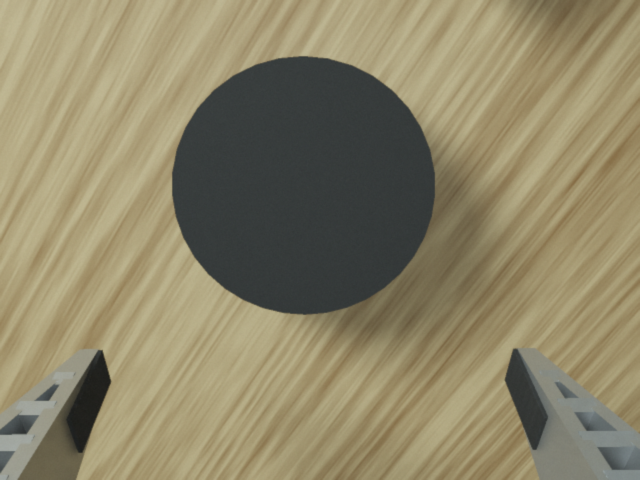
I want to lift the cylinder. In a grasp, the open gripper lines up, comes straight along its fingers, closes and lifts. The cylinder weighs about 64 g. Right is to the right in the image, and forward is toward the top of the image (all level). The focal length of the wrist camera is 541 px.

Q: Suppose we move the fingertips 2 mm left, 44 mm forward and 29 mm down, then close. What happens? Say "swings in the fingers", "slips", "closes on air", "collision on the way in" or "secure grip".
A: secure grip

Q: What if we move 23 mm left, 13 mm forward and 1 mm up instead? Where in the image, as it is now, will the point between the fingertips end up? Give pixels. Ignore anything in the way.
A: [207, 315]

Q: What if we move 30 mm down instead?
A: [309, 309]
